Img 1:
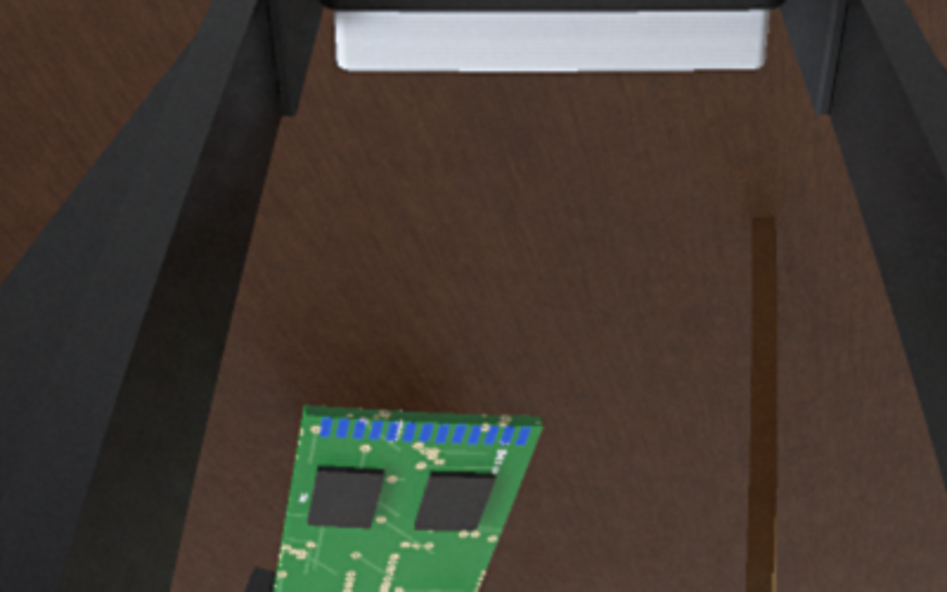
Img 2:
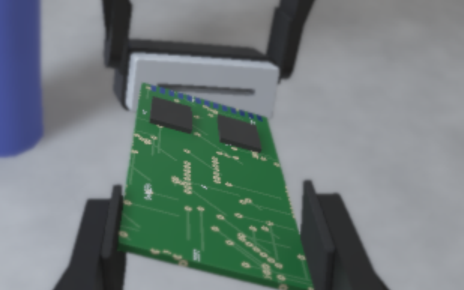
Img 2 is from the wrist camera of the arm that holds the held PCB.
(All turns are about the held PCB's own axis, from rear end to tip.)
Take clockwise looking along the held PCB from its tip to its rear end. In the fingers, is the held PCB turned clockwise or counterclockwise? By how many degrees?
Counterclockwise, 17.9°

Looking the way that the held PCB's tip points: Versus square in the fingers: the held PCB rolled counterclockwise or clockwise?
Clockwise
